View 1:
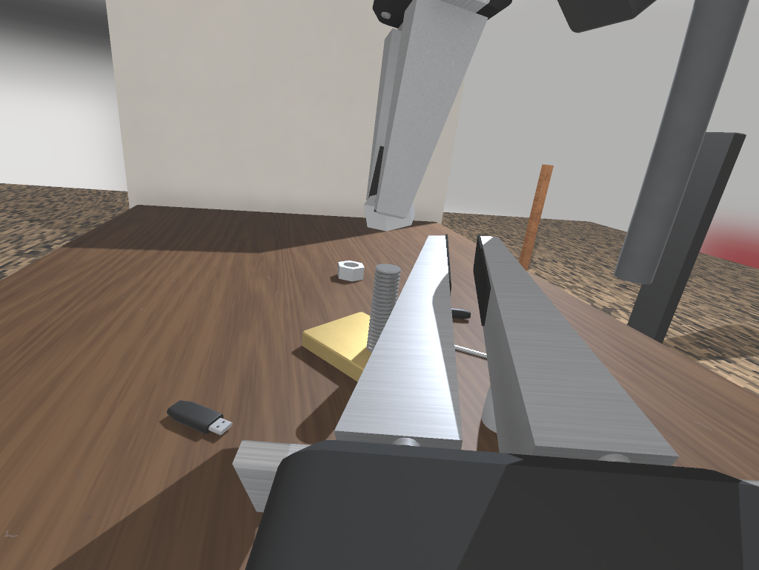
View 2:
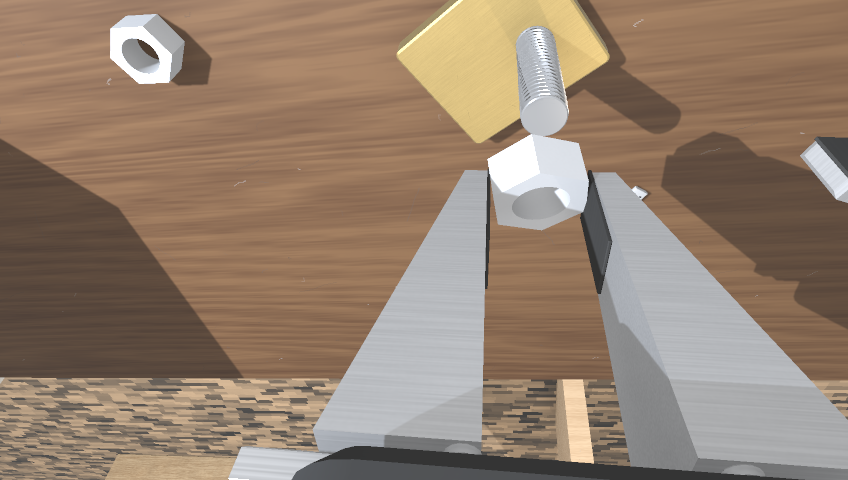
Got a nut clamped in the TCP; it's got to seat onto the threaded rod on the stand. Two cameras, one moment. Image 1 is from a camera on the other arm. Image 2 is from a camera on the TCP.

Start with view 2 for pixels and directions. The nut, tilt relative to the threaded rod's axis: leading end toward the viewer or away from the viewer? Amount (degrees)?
Toward, 16°
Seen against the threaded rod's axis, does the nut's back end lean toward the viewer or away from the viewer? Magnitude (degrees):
Away, 16°
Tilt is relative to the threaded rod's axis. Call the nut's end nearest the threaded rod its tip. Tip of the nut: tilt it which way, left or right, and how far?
5° to the right
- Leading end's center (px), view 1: x=391, y=221
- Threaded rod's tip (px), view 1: x=388, y=267
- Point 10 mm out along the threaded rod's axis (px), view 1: x=390, y=251
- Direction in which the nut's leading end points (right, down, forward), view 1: [0.14, 0.86, 0.50]
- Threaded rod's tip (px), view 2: x=544, y=117
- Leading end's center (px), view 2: x=533, y=166
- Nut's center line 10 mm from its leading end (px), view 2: x=538, y=193
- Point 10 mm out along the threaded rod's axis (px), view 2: x=546, y=134
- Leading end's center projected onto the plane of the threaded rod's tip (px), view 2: x=528, y=117
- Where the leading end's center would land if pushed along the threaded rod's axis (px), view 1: x=386, y=264
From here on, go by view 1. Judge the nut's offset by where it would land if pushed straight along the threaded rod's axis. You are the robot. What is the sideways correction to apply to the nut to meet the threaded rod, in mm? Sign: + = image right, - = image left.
+1.3 mm
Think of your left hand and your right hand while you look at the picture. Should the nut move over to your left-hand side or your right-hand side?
It should move over to the right-hand side.
